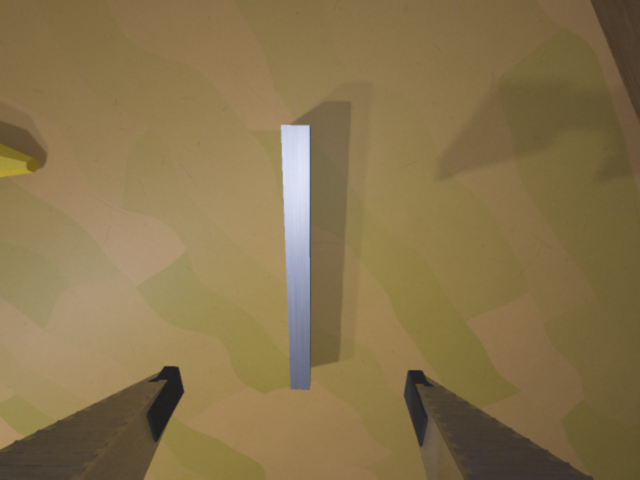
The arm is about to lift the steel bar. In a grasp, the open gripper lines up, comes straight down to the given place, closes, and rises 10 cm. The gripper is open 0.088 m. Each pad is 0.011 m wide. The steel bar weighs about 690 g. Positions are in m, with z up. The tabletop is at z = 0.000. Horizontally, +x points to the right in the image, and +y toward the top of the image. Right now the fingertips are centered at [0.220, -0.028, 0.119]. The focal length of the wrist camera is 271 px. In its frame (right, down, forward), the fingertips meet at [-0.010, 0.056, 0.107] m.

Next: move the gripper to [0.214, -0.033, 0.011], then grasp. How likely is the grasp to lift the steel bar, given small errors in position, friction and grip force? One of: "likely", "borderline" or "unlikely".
likely

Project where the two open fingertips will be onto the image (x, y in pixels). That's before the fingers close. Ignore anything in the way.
[243, 266] and [356, 268]

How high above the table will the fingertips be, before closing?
0.011 m

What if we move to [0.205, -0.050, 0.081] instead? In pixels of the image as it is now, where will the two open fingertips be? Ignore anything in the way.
[196, 351] and [355, 353]

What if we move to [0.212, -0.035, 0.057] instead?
[219, 303] and [361, 305]
